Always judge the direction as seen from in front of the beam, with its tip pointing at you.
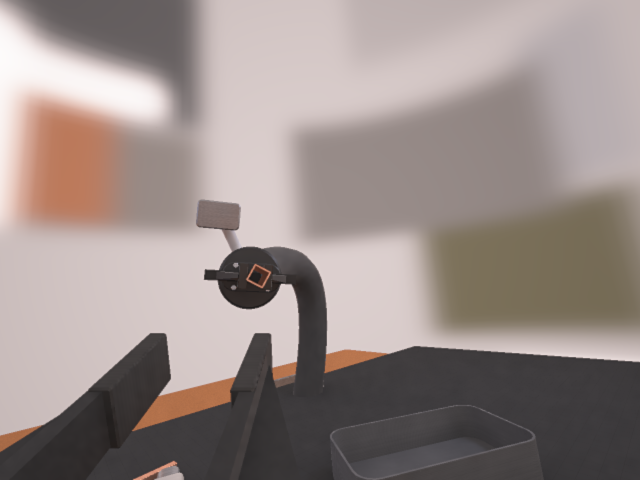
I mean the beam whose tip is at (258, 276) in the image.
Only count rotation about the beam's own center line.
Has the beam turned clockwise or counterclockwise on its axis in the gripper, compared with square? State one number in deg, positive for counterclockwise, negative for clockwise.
-24

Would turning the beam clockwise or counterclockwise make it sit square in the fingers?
Counterclockwise
